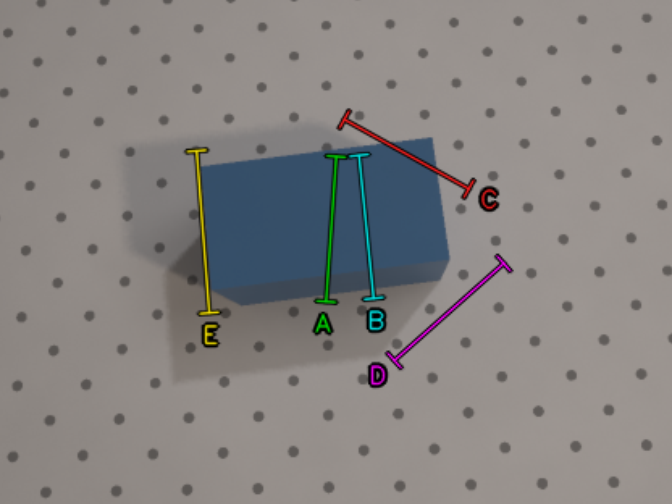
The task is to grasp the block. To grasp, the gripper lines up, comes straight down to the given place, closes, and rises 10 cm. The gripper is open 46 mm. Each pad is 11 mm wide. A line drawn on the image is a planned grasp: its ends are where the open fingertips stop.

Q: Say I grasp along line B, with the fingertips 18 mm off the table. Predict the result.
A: It's held firmly, and lifts cleanly.
